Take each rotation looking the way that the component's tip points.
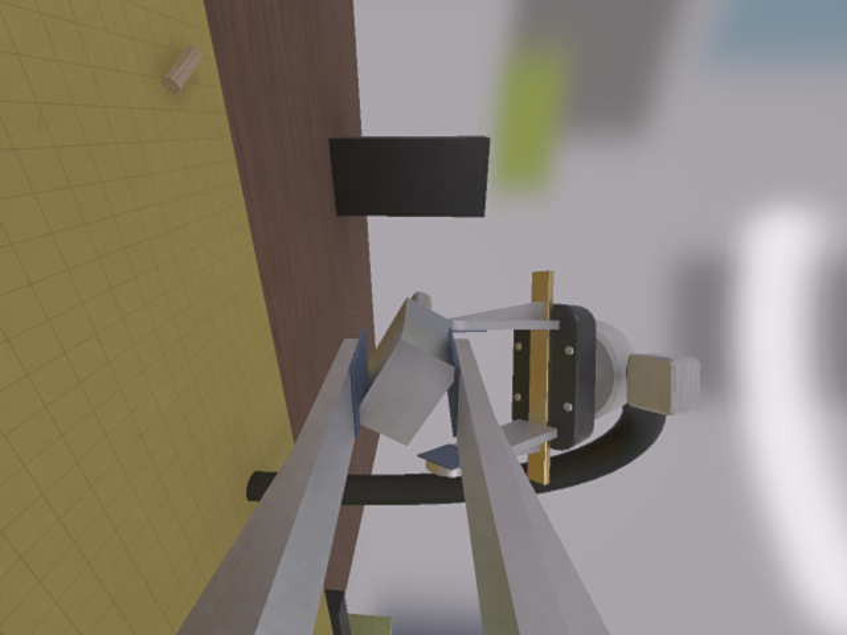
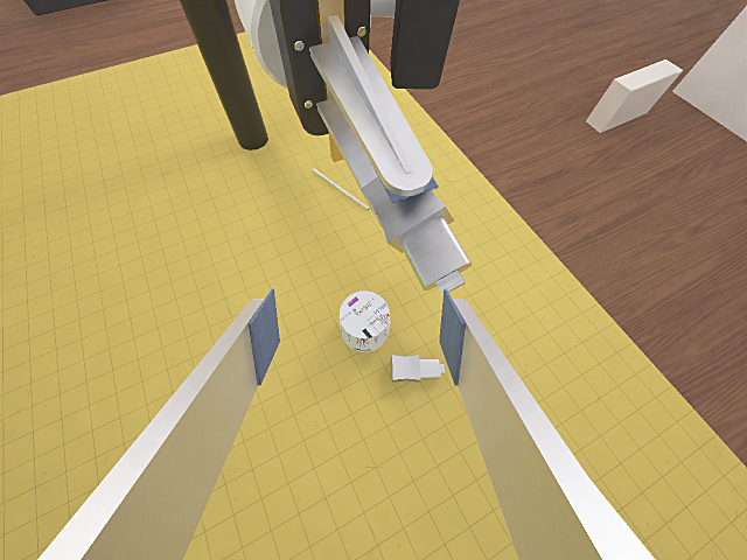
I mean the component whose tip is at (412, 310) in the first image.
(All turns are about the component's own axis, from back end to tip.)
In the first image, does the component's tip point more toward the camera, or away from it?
away

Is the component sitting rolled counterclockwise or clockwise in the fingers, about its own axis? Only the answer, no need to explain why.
clockwise
